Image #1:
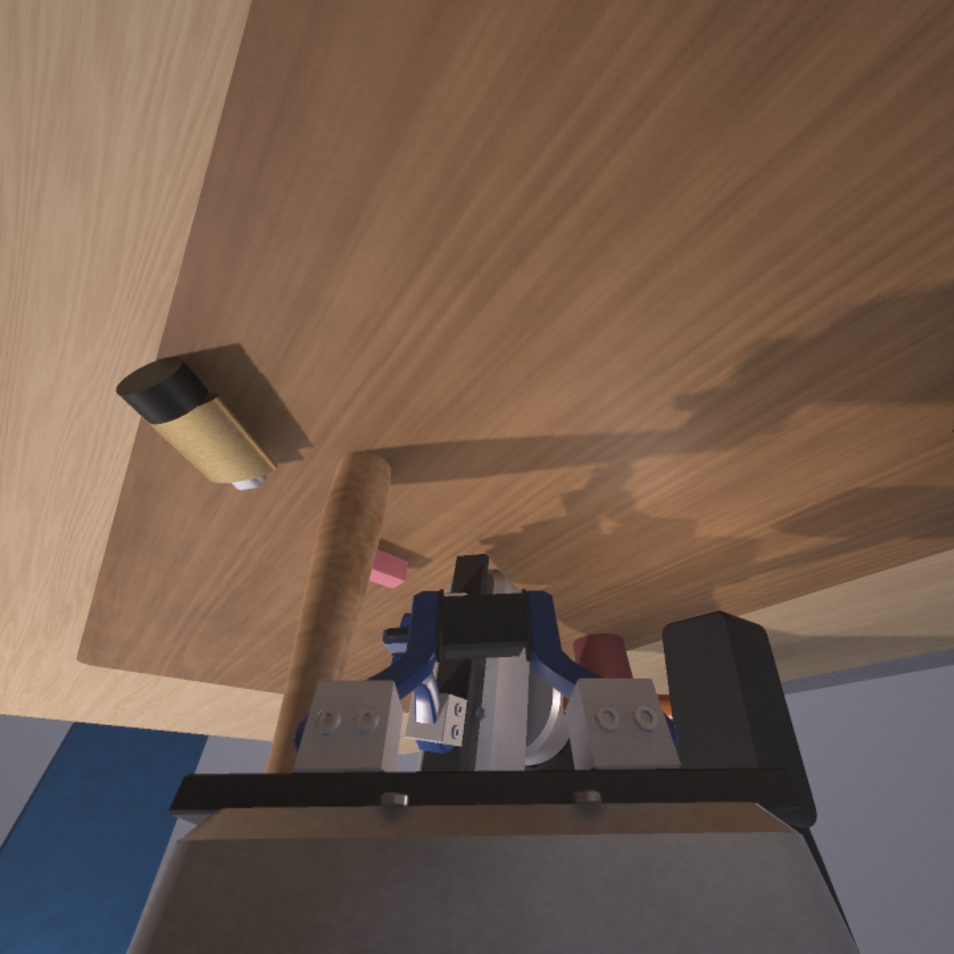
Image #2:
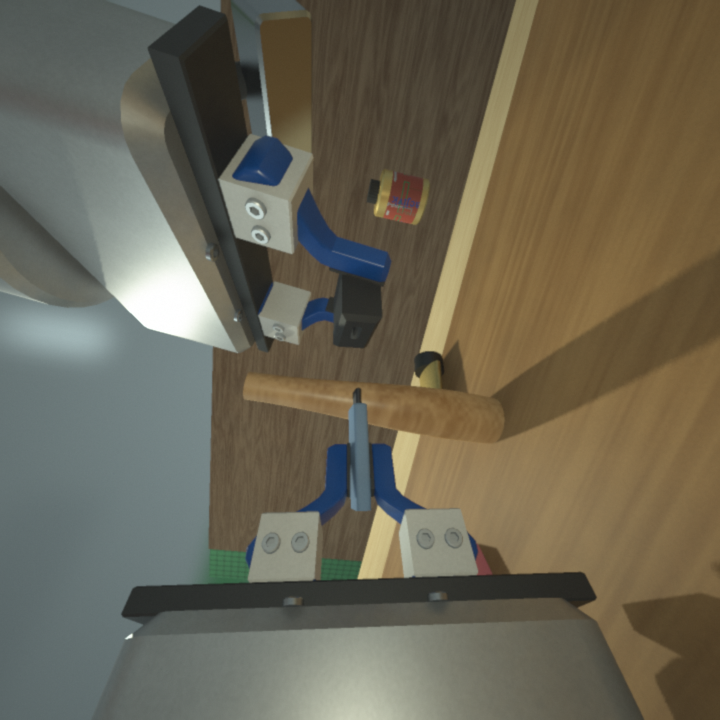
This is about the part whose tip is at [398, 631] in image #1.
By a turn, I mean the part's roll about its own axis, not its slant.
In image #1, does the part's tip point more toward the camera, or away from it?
Toward
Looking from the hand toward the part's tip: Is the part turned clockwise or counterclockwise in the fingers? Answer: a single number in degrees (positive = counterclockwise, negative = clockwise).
-10
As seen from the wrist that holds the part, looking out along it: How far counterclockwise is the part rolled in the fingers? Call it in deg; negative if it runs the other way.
-10
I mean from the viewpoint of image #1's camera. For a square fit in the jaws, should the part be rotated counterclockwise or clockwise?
Clockwise
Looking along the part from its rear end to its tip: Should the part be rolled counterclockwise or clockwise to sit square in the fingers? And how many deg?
Counterclockwise, 10 degrees
